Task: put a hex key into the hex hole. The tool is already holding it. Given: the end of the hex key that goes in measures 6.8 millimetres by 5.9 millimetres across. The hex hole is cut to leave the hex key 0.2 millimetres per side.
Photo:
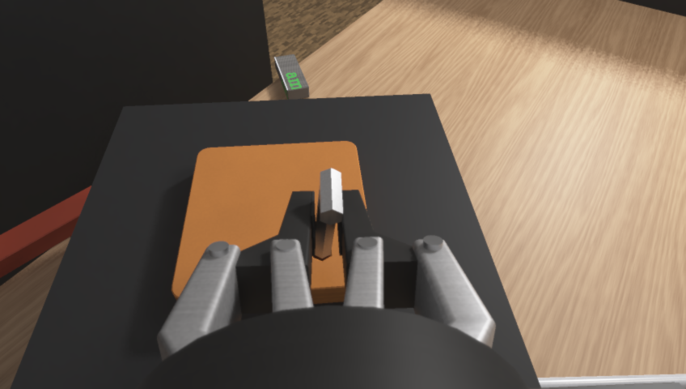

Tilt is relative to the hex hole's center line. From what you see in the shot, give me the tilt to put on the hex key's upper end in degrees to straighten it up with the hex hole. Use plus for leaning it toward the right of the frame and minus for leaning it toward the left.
-5°

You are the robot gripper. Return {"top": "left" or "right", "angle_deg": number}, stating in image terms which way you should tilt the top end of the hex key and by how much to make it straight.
{"top": "left", "angle_deg": 5}

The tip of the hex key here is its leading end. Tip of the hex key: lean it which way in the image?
Right

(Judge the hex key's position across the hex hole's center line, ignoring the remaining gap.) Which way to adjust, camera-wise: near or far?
Far.

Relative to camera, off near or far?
Near
